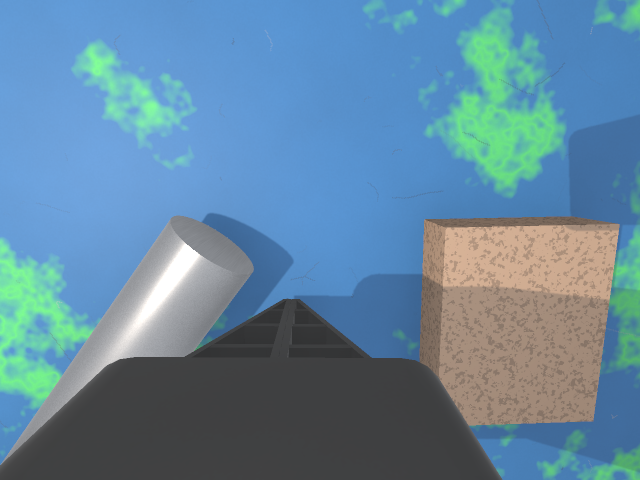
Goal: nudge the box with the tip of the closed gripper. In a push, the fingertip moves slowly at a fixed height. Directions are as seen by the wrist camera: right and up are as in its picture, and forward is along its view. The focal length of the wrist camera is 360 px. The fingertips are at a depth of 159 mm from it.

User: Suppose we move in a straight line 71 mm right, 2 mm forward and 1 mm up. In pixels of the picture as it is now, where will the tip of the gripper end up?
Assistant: (451, 314)

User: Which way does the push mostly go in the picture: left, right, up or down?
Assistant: right

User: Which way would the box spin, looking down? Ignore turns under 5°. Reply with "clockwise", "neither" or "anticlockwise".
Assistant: neither
